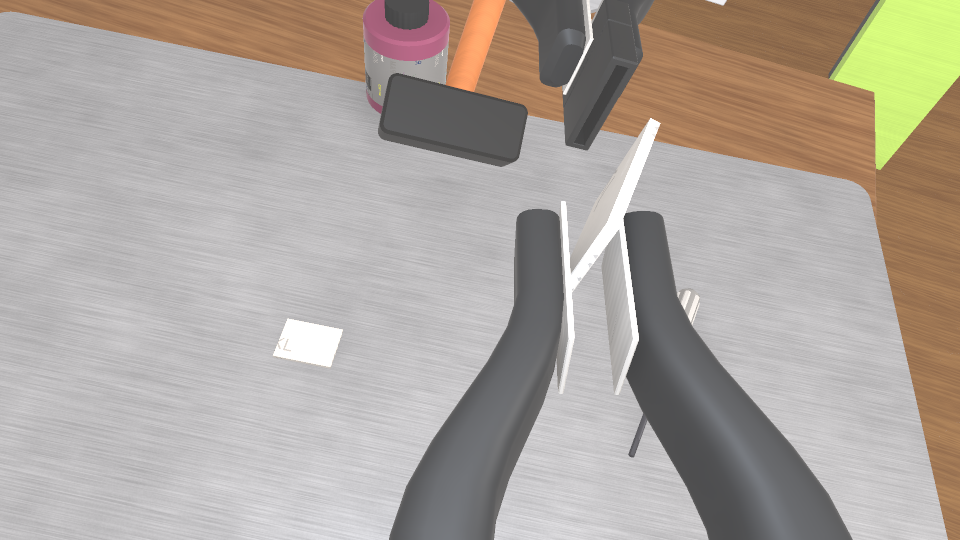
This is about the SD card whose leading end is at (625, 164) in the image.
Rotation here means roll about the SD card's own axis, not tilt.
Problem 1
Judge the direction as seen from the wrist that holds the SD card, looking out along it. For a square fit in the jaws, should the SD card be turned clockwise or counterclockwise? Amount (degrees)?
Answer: 19 degrees counterclockwise
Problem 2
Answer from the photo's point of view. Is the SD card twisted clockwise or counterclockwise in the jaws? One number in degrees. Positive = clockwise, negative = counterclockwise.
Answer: +19
